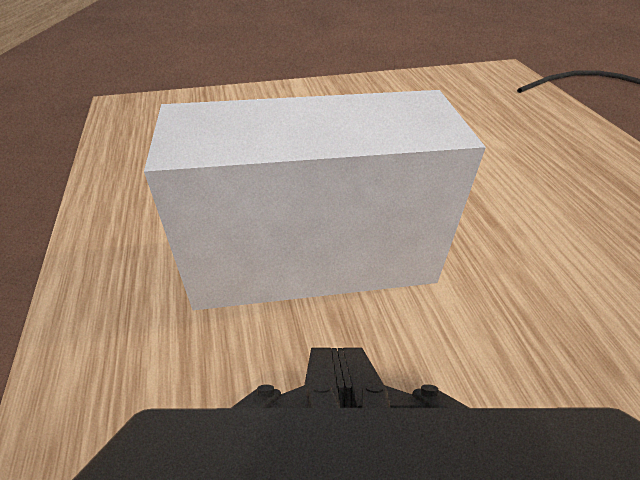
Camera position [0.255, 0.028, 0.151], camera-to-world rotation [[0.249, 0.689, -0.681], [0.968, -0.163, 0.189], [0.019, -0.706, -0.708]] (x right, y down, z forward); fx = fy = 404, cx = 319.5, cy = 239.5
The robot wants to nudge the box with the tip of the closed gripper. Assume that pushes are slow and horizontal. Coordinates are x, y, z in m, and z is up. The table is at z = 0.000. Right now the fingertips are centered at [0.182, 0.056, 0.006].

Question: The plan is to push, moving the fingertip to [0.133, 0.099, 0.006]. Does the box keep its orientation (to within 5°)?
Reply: No.

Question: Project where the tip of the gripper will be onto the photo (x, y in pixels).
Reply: [392, 252]

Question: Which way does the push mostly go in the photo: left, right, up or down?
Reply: up

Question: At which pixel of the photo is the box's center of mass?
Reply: [313, 202]
